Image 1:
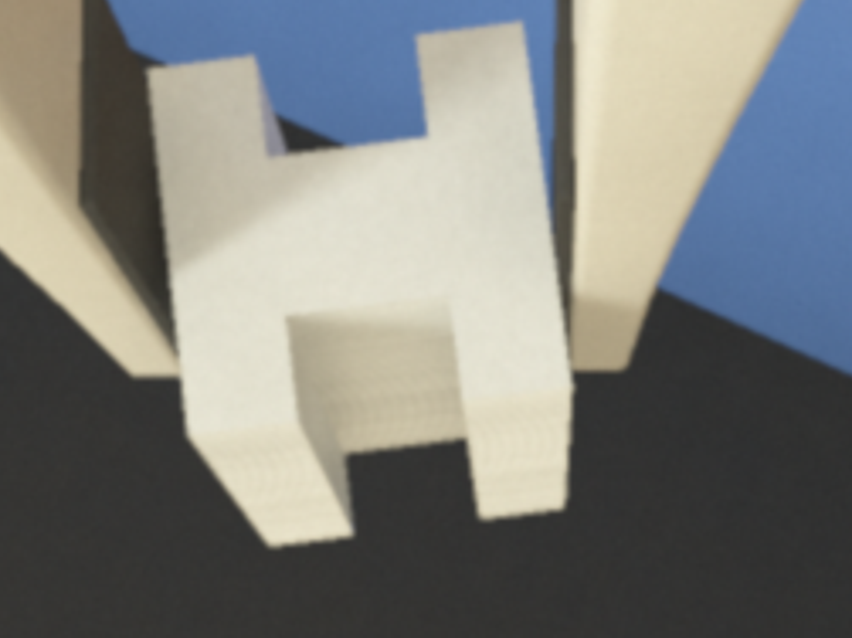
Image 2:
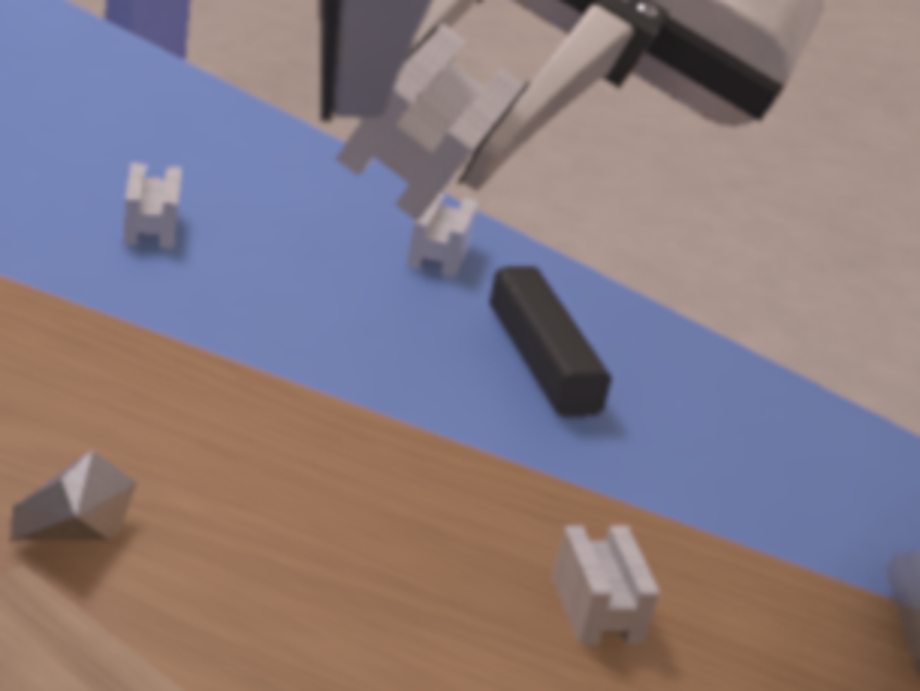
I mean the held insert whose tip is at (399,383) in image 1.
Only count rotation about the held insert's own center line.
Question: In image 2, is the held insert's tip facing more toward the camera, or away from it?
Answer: Toward

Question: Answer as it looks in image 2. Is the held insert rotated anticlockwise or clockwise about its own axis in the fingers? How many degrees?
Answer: 7° clockwise

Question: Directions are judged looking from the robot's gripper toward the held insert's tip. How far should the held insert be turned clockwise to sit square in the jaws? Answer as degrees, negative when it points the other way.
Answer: 7

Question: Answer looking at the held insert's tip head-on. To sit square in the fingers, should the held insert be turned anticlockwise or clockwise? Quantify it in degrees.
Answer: 7° anticlockwise
